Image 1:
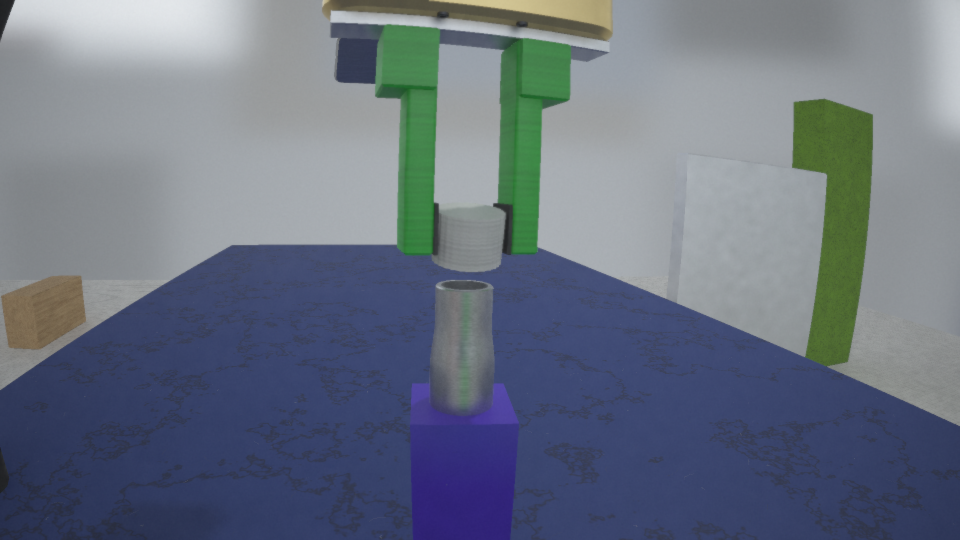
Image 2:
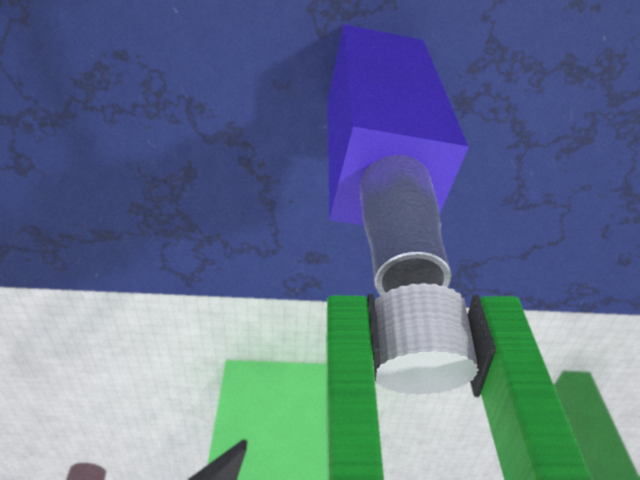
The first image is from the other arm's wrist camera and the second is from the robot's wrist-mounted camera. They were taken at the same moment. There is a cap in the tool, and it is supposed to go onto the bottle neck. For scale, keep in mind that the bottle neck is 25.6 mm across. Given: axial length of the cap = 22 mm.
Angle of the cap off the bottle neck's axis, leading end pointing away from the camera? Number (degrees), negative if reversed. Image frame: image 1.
10
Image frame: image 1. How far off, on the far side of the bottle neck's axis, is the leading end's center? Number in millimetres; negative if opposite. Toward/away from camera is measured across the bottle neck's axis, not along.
-1
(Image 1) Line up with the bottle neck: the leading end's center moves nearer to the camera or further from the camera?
Further
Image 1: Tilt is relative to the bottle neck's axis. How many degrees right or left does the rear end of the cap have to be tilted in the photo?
3° left.
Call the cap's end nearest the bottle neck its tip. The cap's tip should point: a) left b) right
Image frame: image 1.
b
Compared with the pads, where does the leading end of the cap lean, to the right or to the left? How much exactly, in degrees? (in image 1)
0°
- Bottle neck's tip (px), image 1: (464, 285)
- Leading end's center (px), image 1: (466, 259)
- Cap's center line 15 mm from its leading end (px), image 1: (468, 226)
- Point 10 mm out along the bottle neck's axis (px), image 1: (465, 262)
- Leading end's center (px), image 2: (416, 309)
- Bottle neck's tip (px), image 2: (412, 281)
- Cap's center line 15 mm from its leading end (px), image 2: (422, 352)
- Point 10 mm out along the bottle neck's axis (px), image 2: (417, 303)
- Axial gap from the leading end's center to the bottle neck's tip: 12 mm
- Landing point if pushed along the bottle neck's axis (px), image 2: (412, 284)
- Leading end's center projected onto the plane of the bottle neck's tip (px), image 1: (465, 285)
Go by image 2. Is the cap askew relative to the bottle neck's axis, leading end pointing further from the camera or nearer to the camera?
Nearer
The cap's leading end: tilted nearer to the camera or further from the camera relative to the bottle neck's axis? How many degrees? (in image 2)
10° nearer
